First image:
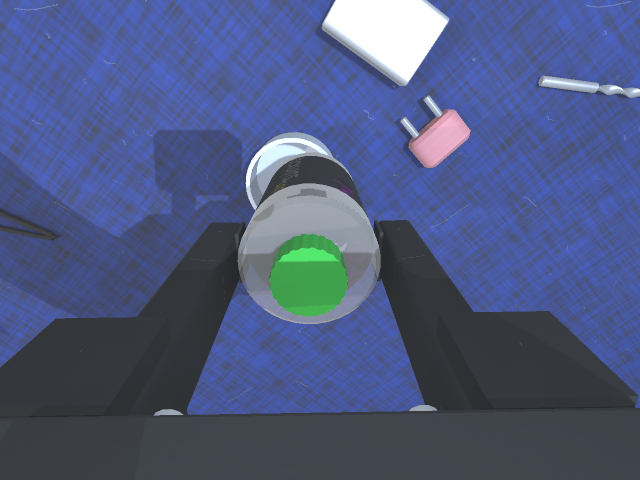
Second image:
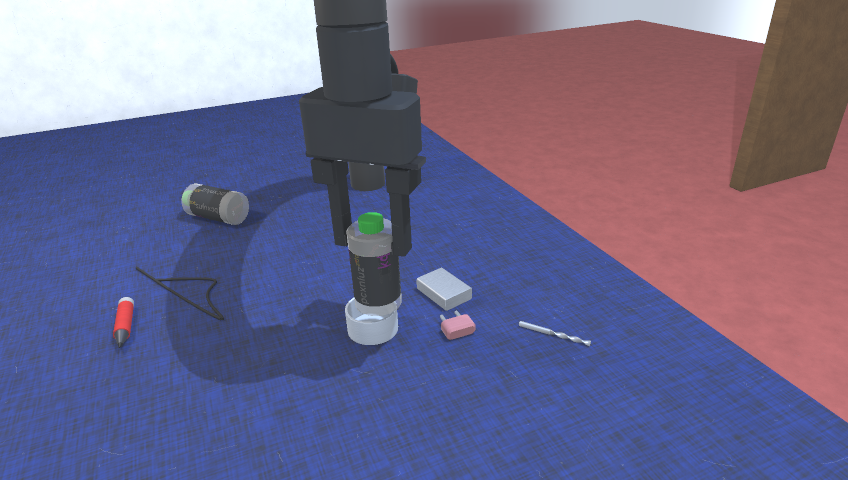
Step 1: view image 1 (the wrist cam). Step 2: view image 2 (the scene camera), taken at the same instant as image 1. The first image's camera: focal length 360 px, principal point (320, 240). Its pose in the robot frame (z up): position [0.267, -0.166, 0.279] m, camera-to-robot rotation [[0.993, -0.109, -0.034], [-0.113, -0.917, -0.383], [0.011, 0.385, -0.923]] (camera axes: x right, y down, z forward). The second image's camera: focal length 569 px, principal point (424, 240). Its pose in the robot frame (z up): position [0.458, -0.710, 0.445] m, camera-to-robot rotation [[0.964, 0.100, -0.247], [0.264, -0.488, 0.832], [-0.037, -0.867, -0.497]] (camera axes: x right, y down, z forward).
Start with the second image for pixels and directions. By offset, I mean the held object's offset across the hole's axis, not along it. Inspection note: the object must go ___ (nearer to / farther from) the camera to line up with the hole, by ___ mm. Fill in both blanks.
Farther from, 8.7 mm
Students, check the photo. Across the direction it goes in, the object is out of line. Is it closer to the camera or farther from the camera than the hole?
Closer
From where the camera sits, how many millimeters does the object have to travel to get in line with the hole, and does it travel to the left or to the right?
9.1 mm, to the left
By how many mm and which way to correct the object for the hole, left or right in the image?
9.1 mm left
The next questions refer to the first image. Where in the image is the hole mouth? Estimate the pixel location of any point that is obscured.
(292, 186)
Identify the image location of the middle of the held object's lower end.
(311, 195)
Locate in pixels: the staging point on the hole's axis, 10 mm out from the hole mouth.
(291, 190)
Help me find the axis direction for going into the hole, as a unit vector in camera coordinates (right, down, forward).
[-0.01, -0.38, 0.92]
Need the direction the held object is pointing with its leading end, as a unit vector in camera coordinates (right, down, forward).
[-0.01, -0.38, 0.92]
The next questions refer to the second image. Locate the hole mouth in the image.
(370, 307)
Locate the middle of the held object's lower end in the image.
(378, 303)
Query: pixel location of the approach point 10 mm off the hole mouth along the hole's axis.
(370, 299)
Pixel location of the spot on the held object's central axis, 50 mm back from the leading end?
(375, 265)
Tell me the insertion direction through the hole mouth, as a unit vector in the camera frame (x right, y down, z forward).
[0.04, 0.87, 0.50]
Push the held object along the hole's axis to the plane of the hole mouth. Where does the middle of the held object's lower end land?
(379, 310)
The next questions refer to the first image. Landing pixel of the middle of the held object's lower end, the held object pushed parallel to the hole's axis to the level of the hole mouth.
(312, 190)
